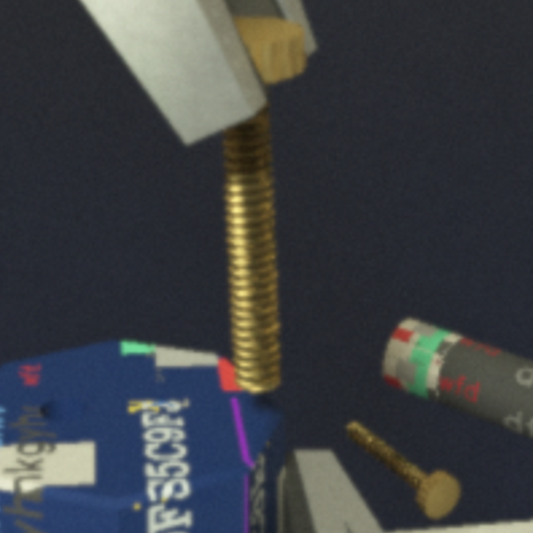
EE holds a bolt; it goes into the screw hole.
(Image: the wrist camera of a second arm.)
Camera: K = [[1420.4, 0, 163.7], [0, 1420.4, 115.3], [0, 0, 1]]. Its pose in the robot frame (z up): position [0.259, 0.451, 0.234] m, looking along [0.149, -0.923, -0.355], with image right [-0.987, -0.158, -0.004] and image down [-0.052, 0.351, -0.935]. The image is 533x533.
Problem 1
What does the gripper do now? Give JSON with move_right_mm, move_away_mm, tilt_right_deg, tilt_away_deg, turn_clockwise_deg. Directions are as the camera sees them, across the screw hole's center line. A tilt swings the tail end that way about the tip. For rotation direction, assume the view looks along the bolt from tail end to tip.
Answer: {"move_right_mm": -20.9, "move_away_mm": 7.0, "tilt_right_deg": 2, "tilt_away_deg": 1, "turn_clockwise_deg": 0}
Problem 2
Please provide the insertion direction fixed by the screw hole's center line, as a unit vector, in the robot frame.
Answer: [-0.03, 0.08, -1.00]
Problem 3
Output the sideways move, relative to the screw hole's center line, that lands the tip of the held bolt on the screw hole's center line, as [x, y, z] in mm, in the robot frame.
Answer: [21.8, -3.3, -0.8]
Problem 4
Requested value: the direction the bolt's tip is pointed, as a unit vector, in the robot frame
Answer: [-0.06, 0.05, -1.00]
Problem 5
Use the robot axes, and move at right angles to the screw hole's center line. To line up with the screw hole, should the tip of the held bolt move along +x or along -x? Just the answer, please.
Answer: +x
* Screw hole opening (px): (64,409)
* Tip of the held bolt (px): (257,382)
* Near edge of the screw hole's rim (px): (63,421)
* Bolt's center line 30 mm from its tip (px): (245,109)
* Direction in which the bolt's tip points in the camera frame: [0.06, 0.95, 0.29]
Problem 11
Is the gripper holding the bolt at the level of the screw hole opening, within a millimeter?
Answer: No
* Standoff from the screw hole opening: 6.4 mm
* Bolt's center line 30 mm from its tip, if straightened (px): (257,107)
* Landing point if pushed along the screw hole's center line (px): (257,436)
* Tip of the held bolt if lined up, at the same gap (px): (62,357)
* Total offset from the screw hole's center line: 22.1 mm
